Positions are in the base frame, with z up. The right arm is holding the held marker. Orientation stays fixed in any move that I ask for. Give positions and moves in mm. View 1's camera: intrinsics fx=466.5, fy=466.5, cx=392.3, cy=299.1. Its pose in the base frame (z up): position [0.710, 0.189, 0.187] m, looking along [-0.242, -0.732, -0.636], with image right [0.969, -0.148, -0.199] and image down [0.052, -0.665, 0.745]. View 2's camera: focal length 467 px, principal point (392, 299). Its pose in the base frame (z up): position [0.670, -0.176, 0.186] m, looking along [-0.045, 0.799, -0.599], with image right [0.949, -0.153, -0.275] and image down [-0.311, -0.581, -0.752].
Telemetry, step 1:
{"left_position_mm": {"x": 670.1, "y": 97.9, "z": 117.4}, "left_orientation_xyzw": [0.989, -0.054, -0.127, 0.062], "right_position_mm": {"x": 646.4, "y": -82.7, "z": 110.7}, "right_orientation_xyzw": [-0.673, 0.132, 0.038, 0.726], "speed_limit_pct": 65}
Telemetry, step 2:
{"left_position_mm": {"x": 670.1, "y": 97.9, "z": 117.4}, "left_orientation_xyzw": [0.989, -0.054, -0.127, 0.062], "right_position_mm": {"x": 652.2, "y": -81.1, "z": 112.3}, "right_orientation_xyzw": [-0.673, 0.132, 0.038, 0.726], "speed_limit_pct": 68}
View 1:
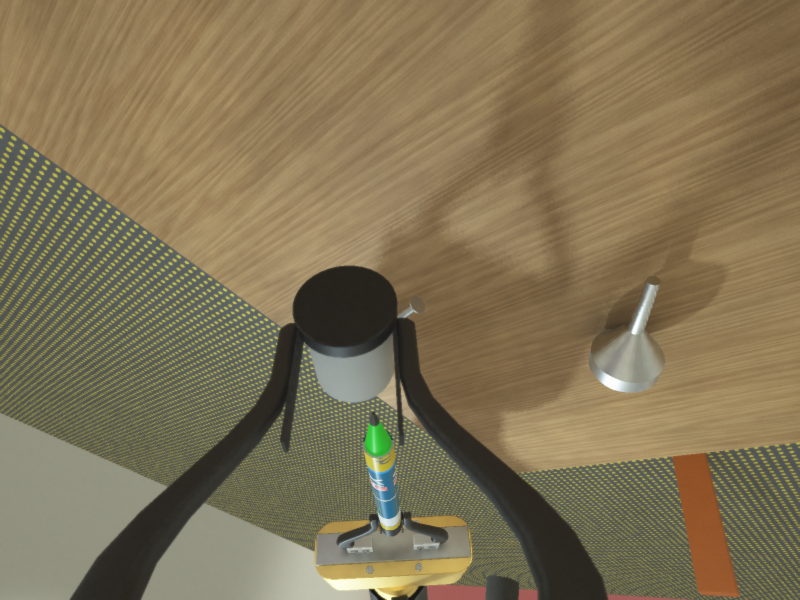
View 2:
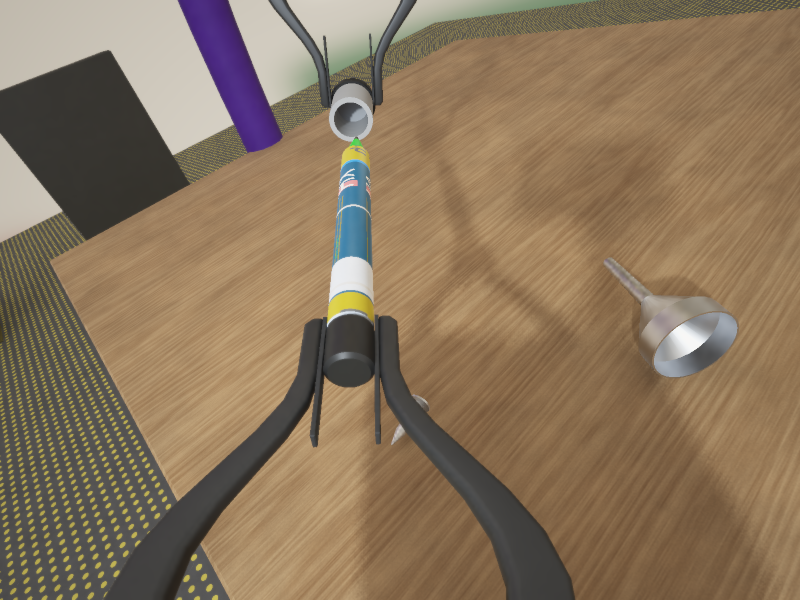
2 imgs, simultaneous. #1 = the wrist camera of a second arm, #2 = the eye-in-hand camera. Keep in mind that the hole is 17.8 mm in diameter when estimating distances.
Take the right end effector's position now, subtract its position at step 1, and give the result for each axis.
{"x": 5.8, "y": 1.6, "z": 1.6}
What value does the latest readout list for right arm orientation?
[-0.673, 0.132, 0.038, 0.726]
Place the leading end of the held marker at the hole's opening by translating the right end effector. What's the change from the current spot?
{"x": -0.1, "y": 28.9, "z": 0.4}
